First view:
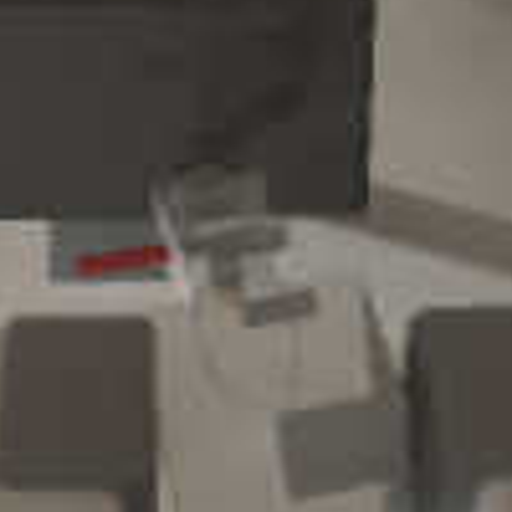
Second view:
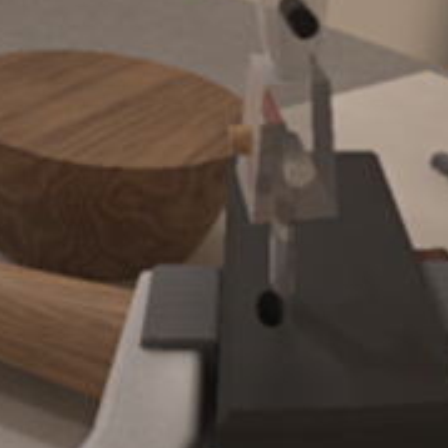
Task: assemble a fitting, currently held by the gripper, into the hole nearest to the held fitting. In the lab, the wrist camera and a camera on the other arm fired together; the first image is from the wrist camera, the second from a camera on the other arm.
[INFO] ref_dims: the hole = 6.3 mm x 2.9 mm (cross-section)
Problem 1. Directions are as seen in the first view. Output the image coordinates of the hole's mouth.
[207, 174]

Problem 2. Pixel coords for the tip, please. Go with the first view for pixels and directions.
[200, 175]

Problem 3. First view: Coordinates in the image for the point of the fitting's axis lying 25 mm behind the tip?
[234, 288]

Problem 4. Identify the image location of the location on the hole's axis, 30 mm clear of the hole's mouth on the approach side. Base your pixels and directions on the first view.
[227, 312]

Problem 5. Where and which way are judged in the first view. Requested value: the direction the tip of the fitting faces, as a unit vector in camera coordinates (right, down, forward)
[-0.04, -0.24, 0.97]

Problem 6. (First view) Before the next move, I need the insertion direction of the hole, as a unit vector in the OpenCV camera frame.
[0.02, -0.25, 0.97]

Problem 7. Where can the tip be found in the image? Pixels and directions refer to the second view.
[281, 281]

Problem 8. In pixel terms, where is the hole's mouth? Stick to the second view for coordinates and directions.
[270, 308]

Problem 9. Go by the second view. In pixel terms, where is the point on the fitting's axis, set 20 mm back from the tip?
[287, 109]

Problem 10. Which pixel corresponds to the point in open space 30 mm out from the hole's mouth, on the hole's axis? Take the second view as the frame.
[276, 33]

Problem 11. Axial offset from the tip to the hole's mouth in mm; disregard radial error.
2.9 mm

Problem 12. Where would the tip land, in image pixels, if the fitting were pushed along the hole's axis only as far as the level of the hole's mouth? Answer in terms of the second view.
[280, 303]

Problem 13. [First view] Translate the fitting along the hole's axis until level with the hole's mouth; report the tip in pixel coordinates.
[199, 164]

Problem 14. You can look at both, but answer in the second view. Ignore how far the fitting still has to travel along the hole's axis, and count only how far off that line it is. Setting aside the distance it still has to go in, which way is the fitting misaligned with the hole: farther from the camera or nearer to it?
Farther

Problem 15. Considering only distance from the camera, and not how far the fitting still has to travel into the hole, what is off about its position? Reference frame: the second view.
It is too far from the camera

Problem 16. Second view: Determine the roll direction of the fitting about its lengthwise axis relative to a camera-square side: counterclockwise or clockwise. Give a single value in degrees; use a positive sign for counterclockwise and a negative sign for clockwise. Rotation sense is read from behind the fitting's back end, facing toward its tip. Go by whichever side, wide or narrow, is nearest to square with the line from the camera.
+13

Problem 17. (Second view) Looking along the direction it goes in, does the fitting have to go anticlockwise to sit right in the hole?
No

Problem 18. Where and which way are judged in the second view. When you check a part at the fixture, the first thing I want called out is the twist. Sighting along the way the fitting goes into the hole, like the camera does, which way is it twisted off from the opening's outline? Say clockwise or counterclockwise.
counterclockwise

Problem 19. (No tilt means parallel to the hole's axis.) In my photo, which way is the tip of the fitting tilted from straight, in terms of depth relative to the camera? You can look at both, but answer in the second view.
Away from the camera

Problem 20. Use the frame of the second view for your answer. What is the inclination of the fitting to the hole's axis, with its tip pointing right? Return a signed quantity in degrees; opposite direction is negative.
0
